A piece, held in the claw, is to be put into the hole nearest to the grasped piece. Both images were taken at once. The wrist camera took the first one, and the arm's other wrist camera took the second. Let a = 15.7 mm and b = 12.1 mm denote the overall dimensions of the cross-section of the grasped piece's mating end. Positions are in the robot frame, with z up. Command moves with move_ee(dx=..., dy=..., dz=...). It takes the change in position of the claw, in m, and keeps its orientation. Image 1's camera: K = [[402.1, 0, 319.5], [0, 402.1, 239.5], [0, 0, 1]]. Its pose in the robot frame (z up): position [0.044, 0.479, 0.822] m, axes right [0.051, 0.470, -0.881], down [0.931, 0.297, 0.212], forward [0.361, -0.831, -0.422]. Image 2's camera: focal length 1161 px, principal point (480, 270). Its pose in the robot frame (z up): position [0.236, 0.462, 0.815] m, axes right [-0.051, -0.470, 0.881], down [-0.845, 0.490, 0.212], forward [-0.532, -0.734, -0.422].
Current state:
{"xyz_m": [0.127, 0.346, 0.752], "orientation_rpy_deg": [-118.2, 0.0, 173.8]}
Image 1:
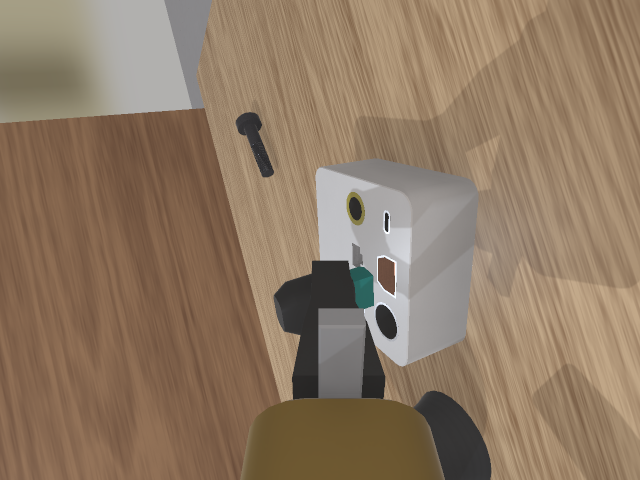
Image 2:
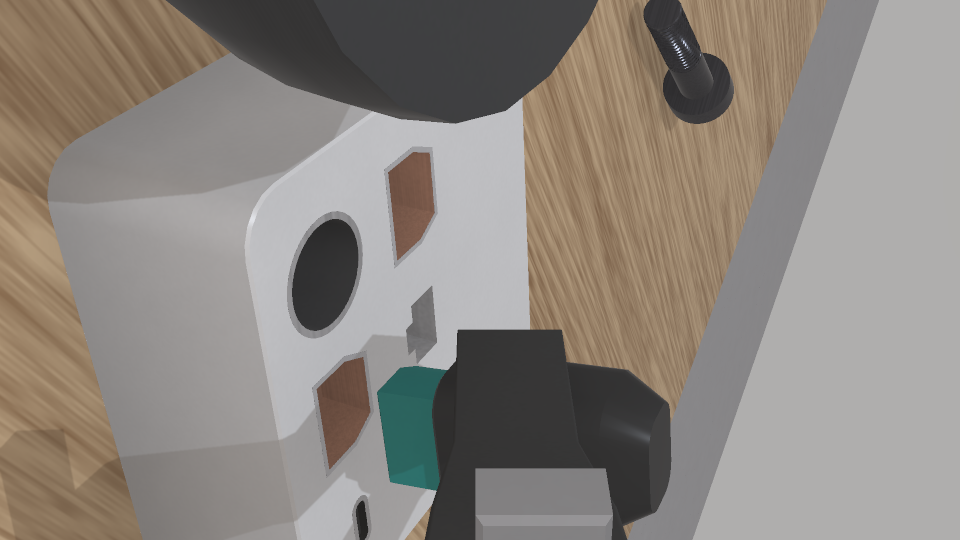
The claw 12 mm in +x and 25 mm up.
move_ee(dx=0.012, dy=0.000, dz=0.025)
